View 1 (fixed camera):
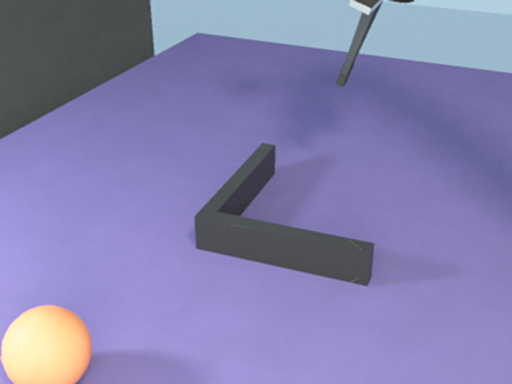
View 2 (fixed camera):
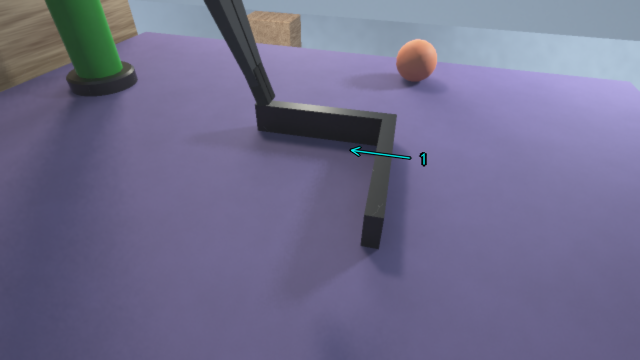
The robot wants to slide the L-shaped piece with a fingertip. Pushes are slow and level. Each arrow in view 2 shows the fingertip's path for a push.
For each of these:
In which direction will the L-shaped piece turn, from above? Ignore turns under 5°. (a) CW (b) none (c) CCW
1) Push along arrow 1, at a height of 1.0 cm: b
